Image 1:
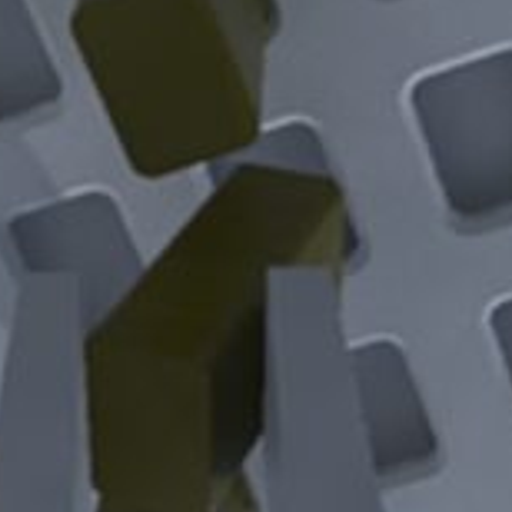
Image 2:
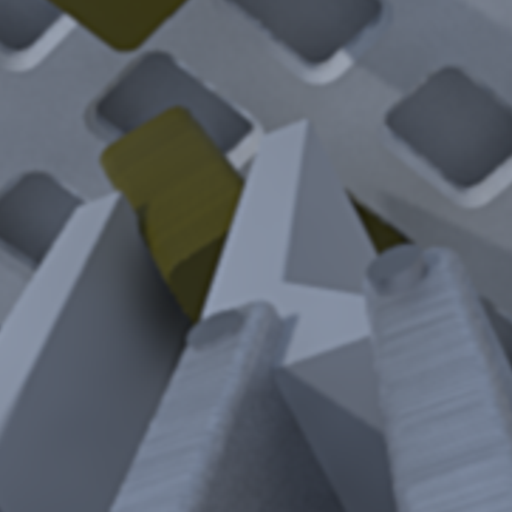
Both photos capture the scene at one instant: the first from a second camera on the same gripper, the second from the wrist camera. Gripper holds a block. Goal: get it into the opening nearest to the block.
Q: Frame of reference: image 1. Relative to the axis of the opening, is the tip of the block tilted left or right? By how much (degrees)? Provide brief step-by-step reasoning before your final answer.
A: Tip at [285, 243]
30 mm back along its center line: [173, 395]
If it were straight, that would be at [283, 388]
The difference has a component of 111.3 px left
At about 10.81 px/mm, that's 111.3 / 10.81 = 10.3 mm
Its back end leans asin(10.3 / 30) = 20° that way, so its tip points right
Final answer: 20° right
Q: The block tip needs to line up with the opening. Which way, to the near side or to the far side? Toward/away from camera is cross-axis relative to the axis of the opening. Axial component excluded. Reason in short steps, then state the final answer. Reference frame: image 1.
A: Image 1: tip at [285, 243], opening at [282, 210]
Image 2: tip at [173, 182], opening at [175, 127]
Let g be the gap along the axis, d the offset away from image 1's camera, and s the offset to the right in image 1
s ≈ 0.5 mm
In image 1 it looks 3.5 mm out along the axis: 0.43 g + 0.9 d = 3.5
In image 2 it looks 7.0 mm out along the axis: 0.53 g - 0.72 d + 0.45 s = 7.0
Solving: g = 11.0 mm, d = -1.3 mm
Final answer: far side
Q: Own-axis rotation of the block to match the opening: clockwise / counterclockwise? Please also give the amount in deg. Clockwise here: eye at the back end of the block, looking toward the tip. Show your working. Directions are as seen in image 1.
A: Across its tip, its midline runs from [229, 232] to [342, 254]
Matched to the opening, that would run from [233, 251] to [339, 234]
So it's rolled about 21° clockwise
Final answer: 21° counterclockwise
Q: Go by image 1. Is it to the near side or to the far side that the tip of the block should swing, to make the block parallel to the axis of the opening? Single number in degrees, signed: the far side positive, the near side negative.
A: +4
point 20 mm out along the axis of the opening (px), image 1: [280, 294]
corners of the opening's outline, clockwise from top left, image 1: [196, 158], [310, 119], [365, 261], [254, 297]
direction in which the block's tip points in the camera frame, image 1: [0.38, -0.49, 0.78]
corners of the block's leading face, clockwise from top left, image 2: [92, 154], [183, 98], [249, 209], [163, 264]
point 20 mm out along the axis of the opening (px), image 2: [168, 215]
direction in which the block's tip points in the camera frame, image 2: [-0.39, -0.30, 0.87]
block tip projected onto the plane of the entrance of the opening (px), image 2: [176, 136]
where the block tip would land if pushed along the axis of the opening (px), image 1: [286, 199]
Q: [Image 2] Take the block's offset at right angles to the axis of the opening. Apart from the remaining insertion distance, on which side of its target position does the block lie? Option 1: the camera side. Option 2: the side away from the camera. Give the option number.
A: 2
